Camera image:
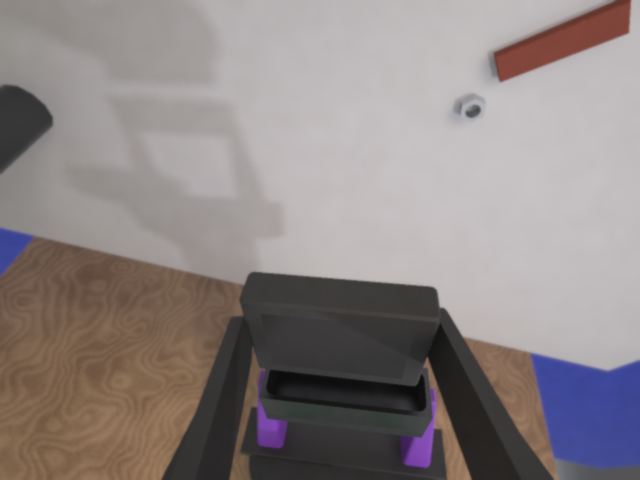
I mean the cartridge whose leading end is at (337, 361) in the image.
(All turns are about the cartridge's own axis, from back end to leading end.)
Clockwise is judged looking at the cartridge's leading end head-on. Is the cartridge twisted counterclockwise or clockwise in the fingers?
counterclockwise
